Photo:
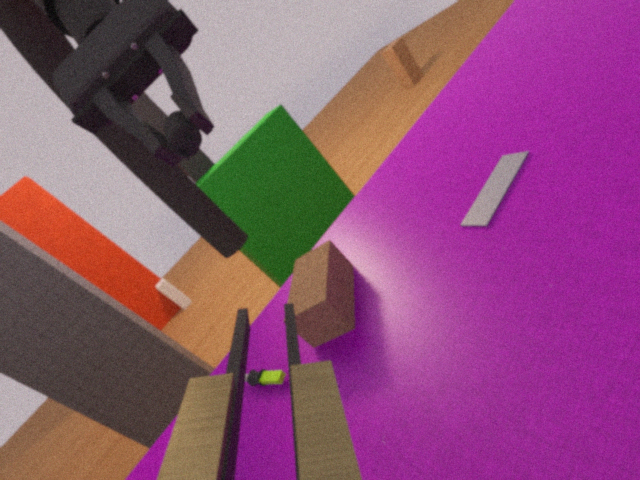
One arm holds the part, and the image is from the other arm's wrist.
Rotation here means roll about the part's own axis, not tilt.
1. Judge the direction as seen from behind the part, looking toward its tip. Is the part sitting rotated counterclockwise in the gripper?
no
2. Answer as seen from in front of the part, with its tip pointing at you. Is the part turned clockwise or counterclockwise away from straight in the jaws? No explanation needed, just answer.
counterclockwise
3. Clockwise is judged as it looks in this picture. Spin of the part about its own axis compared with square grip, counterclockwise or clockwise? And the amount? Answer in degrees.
counterclockwise, 19°
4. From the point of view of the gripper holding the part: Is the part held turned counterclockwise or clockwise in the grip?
clockwise
